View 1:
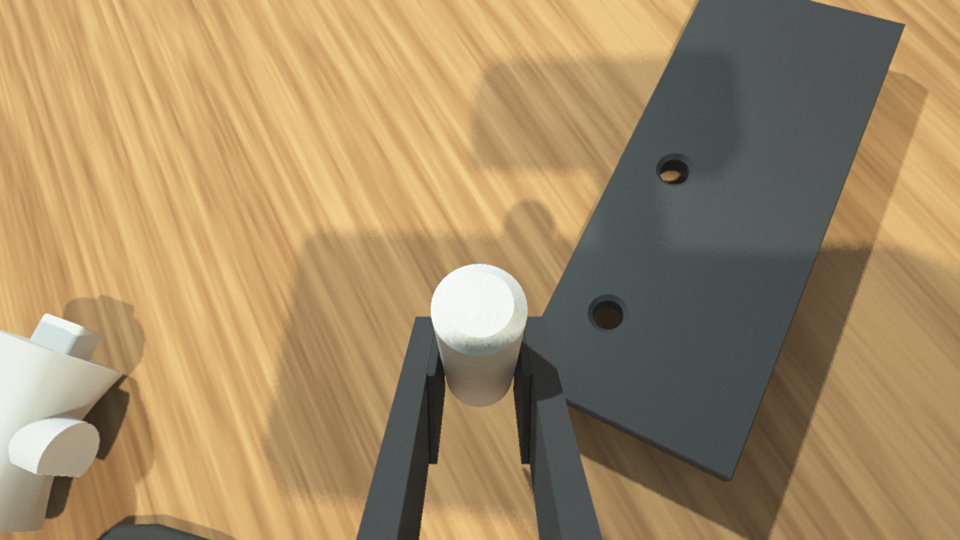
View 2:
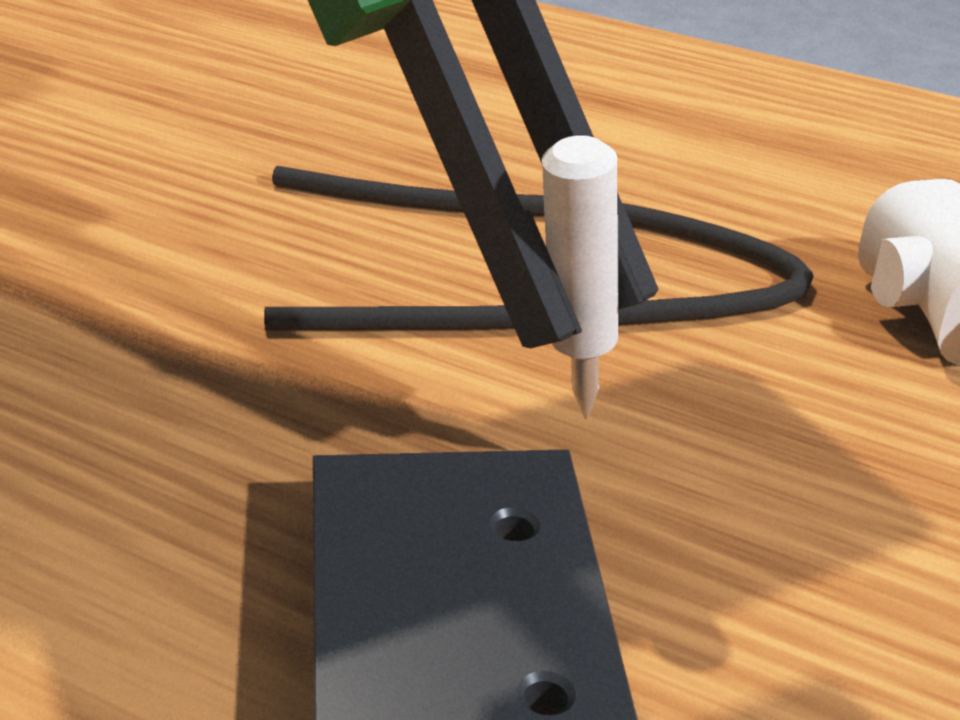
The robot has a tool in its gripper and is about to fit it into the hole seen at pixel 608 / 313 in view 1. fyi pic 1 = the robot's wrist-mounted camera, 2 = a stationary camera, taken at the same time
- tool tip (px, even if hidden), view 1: (479, 394)
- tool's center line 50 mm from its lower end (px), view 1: (479, 333)
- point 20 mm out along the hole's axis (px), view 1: (612, 285)
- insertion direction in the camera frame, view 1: [0.15, 0.35, 0.92]
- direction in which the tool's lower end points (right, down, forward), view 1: [0.00, 0.37, 0.93]
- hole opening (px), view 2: (514, 524)
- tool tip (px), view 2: (586, 418)
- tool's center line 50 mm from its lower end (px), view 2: (580, 215)
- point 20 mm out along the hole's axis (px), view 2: (521, 439)
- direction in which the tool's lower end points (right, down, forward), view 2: [0.07, 0.77, 0.64]
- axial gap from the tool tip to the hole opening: 1.7 mm
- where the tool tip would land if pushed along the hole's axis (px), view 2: (585, 424)
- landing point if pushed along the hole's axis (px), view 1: (480, 395)
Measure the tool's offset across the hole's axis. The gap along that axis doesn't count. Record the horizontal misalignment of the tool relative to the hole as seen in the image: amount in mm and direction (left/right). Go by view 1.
30.6 mm left
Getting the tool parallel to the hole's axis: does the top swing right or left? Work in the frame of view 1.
left
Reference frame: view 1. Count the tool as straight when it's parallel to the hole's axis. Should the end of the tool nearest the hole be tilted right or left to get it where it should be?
right
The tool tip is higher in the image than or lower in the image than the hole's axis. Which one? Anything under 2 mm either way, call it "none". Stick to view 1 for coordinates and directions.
lower
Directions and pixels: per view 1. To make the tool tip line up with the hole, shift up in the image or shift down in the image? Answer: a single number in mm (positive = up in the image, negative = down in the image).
+18.5
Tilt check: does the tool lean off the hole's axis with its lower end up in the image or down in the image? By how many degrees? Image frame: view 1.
down, 1 deg
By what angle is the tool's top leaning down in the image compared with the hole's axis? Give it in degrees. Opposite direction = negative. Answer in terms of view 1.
-1
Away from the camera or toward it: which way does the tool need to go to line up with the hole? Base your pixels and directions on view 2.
toward
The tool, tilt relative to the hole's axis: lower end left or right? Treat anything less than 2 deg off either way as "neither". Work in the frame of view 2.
right
